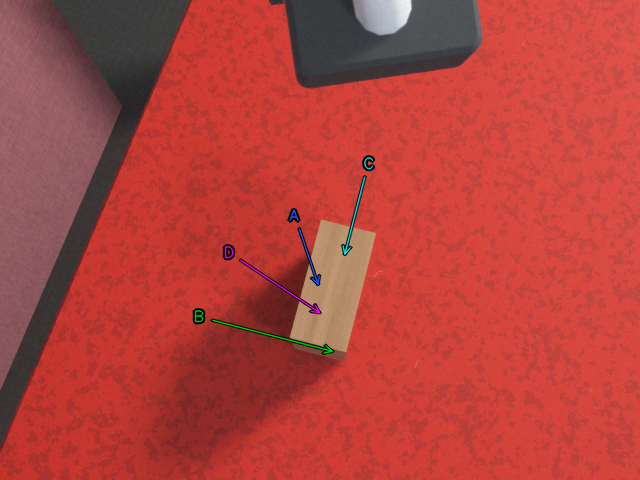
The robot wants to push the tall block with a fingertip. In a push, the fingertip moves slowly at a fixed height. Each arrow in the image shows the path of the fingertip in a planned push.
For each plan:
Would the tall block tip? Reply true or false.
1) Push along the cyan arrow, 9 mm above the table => false
